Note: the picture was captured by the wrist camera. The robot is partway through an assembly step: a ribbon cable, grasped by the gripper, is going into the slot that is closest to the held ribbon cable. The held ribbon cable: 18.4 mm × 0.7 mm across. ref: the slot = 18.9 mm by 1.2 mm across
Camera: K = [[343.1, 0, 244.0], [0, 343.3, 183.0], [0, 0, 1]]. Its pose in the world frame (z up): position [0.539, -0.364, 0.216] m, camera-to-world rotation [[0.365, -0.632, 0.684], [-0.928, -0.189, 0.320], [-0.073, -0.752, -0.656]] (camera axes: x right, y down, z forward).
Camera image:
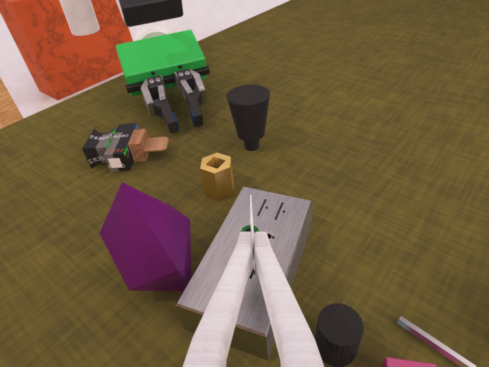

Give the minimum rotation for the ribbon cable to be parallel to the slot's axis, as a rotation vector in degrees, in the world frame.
[-3, 6, 0]

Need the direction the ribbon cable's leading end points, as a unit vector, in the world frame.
[0.10, 0.05, -0.99]

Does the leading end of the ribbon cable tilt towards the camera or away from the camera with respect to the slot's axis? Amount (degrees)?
Away, 7 deg

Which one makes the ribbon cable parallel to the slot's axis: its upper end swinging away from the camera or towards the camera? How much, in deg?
Away, 7 deg

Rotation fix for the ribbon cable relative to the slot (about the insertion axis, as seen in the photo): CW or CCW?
CW

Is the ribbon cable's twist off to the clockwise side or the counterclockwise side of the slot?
counterclockwise

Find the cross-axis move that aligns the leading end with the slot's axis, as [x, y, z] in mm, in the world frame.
[0.0, -0.1, 0.0]

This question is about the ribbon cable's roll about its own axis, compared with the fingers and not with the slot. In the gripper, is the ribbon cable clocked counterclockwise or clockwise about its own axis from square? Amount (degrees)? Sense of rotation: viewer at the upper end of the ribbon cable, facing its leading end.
0 deg

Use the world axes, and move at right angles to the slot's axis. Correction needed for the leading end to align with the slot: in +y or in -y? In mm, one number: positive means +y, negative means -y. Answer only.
0

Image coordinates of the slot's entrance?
[255, 266]

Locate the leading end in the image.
[255, 264]

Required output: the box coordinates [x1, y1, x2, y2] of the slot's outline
[249, 254, 261, 278]

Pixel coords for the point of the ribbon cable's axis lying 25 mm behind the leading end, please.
[253, 243]

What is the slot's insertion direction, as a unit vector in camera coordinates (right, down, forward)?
[0.07, 0.75, 0.66]

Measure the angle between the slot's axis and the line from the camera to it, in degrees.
35 deg

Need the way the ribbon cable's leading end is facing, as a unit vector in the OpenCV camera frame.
[0.06, 0.67, 0.74]

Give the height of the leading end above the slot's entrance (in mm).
1 mm

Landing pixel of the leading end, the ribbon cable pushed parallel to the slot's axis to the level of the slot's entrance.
[255, 266]

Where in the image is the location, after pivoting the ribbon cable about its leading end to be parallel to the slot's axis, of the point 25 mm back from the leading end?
[252, 239]
